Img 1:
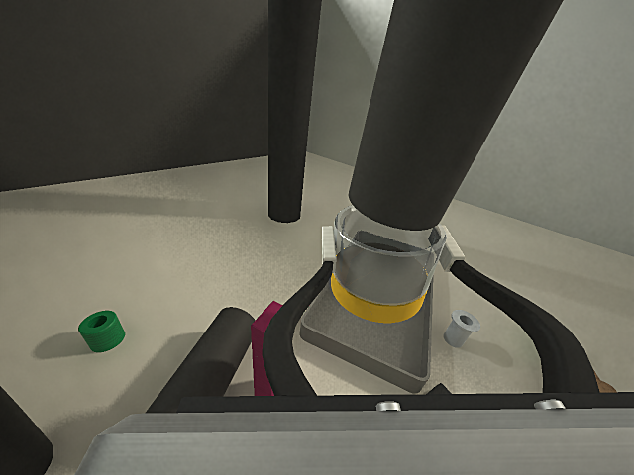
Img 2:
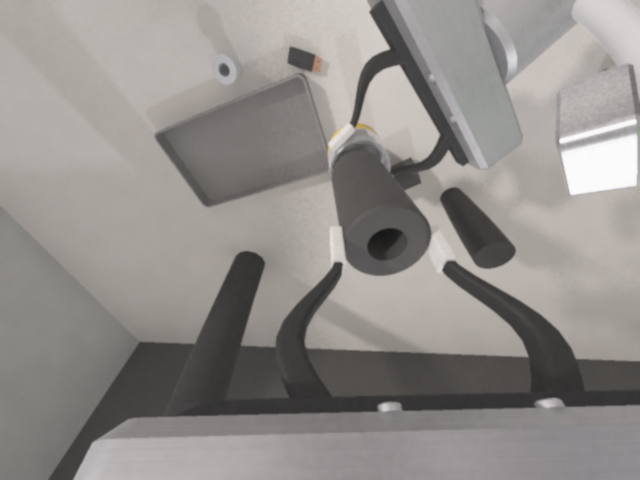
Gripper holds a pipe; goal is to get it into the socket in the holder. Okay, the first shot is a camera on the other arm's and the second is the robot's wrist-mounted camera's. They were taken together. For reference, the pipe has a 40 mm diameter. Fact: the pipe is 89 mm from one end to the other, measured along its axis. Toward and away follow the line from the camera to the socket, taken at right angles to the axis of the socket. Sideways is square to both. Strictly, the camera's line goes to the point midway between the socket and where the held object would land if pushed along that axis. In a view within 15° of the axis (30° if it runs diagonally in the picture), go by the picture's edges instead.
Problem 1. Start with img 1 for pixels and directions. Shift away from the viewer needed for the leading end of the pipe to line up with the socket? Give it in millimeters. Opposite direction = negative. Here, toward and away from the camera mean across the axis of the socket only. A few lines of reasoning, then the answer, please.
Img 1: leading end at [393, 202], socket at [388, 223]
Img 2: leading end at [357, 177], socket at [360, 170]
Let g be the gap along the axis, d the offset away from img 1's camera, and s the offset to the right in img 1
s ≈ 0.5 mm
In img 1 it looks 9.4 mm out along the axis: 0.88 g + 0.47 d = 9.4
In img 2 it looks -3.1 mm across the axis (right is positive): -1.0 d - 0.03 s = -3.1
Solving: g = 9.0 mm, d = 3.1 mm
So: -3.1
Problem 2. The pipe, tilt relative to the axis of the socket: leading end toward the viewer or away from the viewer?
away
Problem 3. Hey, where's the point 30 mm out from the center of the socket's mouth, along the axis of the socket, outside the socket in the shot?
[402, 153]
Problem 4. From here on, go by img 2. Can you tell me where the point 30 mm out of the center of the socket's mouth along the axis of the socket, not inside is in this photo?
[366, 191]
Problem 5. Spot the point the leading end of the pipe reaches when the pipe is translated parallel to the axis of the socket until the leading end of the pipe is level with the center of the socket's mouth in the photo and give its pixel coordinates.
[356, 171]
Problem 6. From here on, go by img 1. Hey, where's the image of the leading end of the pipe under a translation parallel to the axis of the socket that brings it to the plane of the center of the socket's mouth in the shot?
[389, 220]
